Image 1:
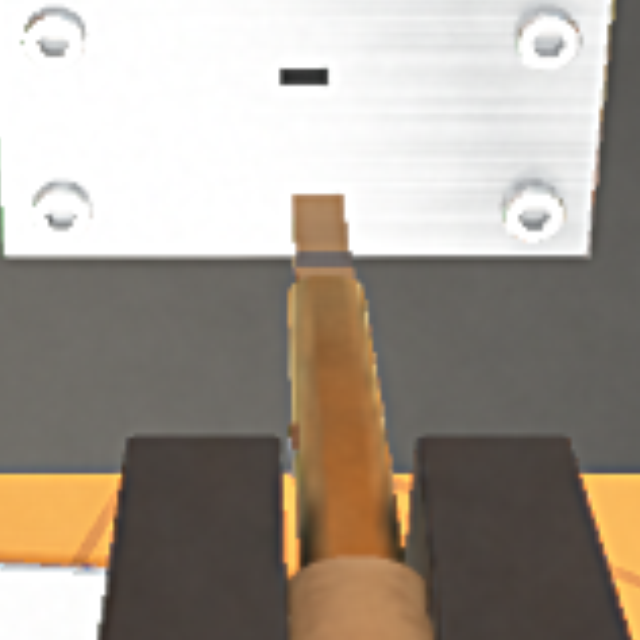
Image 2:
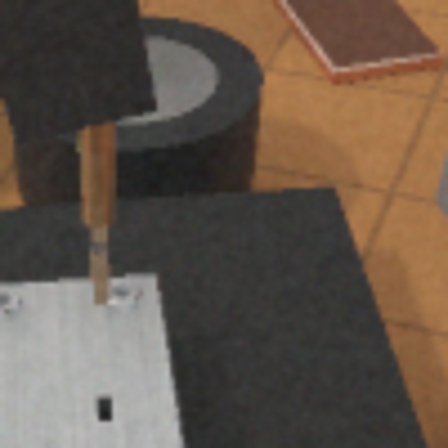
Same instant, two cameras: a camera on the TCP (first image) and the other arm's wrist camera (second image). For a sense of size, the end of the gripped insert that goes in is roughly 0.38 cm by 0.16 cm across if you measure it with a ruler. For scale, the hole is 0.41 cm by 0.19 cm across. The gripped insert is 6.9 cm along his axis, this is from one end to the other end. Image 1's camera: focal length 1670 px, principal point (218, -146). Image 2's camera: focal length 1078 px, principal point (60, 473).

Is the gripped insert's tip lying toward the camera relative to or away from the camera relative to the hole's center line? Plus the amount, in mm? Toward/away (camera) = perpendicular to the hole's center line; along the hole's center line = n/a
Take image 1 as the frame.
0.0 mm

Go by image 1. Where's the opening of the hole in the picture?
(304, 76)

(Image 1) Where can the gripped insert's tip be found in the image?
(317, 202)

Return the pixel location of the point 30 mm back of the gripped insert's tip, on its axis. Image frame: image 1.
(346, 505)

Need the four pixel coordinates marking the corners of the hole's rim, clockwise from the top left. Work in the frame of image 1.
(280, 66), (330, 66), (329, 86), (279, 86)

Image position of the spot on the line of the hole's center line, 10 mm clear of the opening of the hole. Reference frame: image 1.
(311, 140)

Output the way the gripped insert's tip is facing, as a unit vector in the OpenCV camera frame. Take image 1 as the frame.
[0.00, -0.37, 0.93]

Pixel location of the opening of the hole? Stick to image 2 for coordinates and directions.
(104, 408)

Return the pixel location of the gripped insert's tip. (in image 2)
(101, 294)

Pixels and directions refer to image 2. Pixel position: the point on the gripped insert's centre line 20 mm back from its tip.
(96, 138)

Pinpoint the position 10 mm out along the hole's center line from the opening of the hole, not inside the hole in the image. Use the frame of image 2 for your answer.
(102, 350)

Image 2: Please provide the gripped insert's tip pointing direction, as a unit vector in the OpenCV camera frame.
[0.05, 0.65, 0.76]

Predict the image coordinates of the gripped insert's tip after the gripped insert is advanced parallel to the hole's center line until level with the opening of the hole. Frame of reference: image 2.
(104, 408)

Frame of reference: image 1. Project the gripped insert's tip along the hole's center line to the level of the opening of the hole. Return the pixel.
(304, 76)
